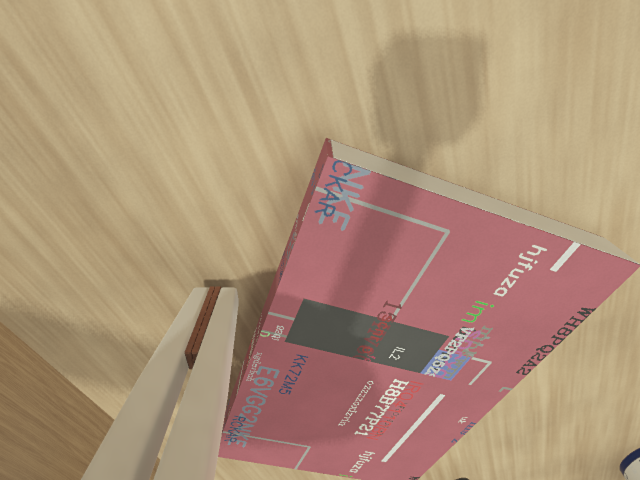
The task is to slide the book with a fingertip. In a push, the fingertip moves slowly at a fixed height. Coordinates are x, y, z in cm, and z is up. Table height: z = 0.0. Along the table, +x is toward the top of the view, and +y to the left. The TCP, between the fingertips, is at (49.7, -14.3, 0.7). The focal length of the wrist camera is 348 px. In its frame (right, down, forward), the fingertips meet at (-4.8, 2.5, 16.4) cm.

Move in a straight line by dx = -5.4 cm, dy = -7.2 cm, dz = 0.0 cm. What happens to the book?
It slides, and turns counterclockwise by about 10° (seen from above).
